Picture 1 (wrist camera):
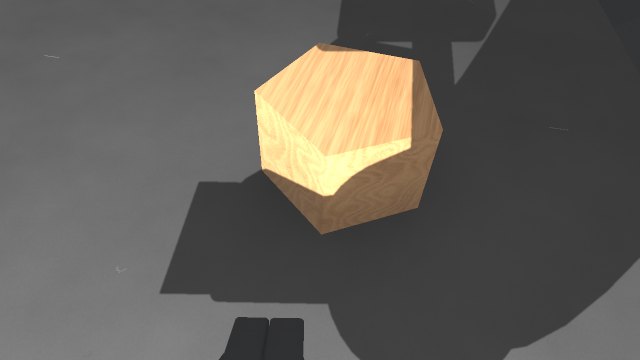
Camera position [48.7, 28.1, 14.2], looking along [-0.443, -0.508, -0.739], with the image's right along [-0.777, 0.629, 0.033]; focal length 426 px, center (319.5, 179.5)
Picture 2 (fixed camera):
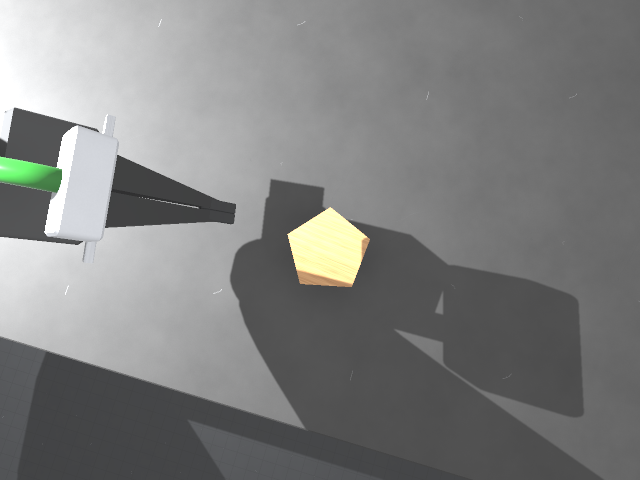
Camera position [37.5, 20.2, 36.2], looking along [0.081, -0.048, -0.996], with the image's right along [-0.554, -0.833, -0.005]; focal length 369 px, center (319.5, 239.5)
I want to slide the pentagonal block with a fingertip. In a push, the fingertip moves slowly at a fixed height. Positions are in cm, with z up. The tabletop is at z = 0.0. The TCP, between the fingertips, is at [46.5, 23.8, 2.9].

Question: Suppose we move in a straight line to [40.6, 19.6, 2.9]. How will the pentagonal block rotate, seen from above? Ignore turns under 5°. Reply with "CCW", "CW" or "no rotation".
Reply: no rotation
